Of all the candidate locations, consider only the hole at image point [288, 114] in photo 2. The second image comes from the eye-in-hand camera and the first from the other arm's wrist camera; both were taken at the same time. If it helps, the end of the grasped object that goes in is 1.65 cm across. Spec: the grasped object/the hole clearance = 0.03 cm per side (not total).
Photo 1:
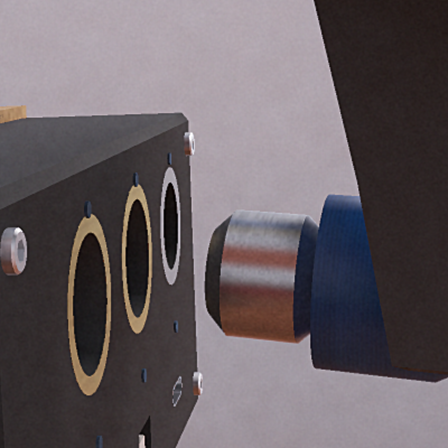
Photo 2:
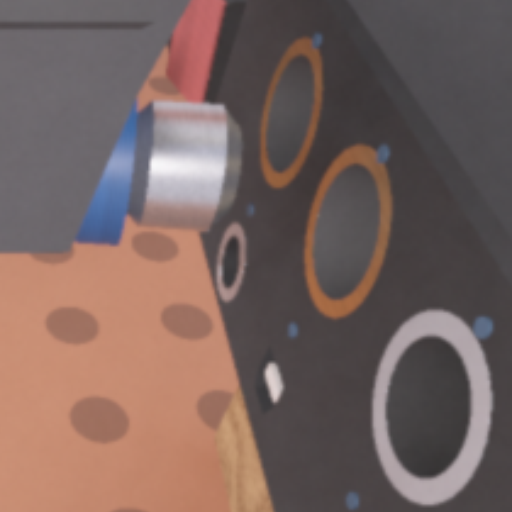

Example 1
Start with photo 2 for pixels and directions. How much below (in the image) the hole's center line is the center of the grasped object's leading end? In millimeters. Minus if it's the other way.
8.2
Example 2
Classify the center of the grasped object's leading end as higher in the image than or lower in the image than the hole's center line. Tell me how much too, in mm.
8.2 mm lower
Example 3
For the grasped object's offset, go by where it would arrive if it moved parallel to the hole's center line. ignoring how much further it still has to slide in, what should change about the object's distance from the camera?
make it farther
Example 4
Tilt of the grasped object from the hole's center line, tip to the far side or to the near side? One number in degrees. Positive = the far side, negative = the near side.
-7
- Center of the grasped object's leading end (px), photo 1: (214, 271)
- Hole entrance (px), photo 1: (90, 303)
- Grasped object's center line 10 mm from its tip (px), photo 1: (291, 278)
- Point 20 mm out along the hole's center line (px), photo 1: (260, 305)
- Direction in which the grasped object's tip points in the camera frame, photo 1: [-0.95, -0.07, 0.32]
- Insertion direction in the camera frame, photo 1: [-0.97, 0.01, 0.24]
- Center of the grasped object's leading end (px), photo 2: (230, 170)
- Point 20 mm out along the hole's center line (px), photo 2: (158, 103)
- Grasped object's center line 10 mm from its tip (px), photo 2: (155, 165)
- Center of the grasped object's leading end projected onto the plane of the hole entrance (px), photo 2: (321, 178)
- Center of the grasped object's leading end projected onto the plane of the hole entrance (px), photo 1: (120, 271)
